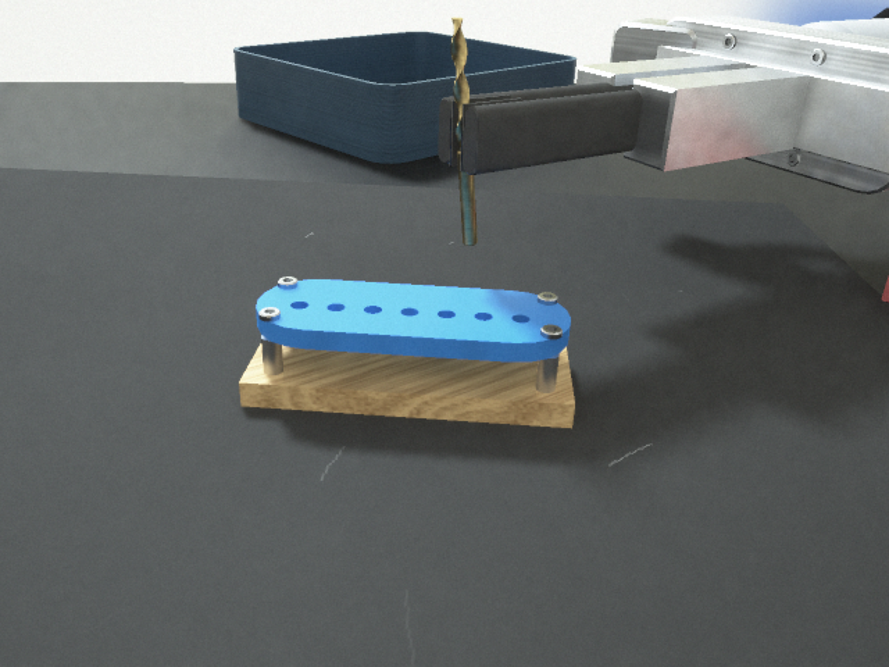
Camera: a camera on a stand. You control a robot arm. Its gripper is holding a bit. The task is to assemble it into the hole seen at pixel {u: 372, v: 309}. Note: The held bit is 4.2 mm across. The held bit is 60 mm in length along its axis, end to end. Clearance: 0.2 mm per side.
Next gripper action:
Tilt the bit's top 6° right and 3° farther from the camera, pivoting on its bottom. Shift the bit 25 mm left and 29 mm closer to the camera. Then slide it straight in.
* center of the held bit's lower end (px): [470, 243]
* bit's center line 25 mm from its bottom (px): [465, 157]
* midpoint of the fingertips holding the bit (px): [456, 136]
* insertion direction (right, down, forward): [-0.04, 0.89, 0.45]
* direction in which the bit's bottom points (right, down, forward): [0.07, 0.86, 0.50]
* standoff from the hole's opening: 7 mm
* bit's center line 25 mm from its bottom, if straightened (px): [475, 155]
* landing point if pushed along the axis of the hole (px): [468, 267]
